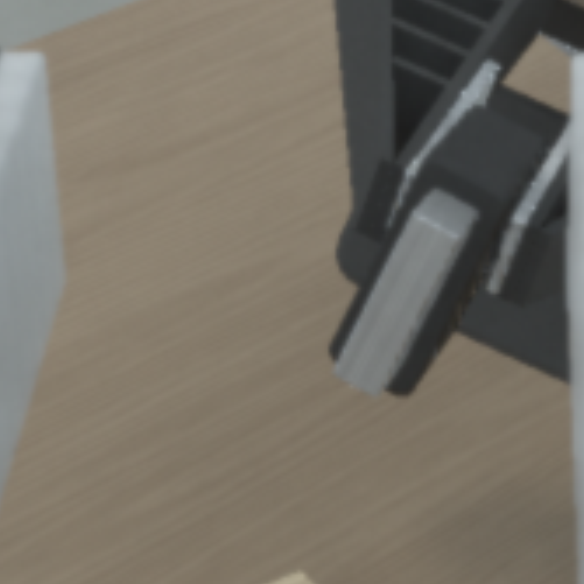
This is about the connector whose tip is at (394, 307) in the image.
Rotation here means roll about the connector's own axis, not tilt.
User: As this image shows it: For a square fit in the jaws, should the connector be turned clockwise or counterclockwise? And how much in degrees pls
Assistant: counterclockwise, 4 degrees

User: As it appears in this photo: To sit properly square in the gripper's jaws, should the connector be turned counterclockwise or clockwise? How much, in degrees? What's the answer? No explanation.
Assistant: counterclockwise, 4 degrees
